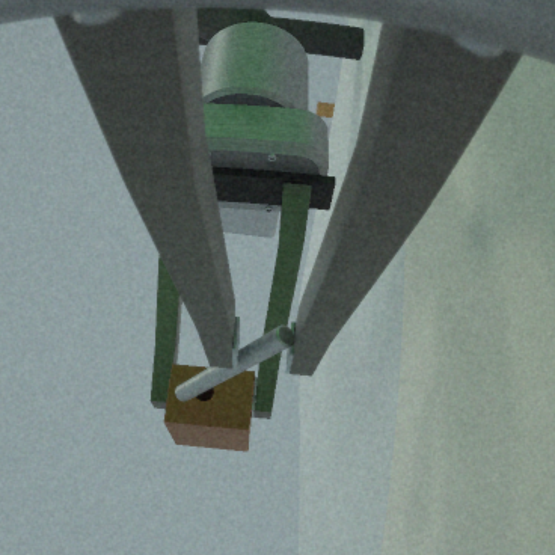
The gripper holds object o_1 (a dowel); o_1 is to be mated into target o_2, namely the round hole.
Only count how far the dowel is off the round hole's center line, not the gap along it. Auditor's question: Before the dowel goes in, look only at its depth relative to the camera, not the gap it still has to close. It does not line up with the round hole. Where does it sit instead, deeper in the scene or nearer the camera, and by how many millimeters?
Nearer the camera, 1.8 mm
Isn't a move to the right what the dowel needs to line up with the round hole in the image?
Yes
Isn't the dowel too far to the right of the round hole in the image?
No
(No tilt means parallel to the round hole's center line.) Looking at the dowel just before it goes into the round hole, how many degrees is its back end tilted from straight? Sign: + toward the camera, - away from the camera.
+12°
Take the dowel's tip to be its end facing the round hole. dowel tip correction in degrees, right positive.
32
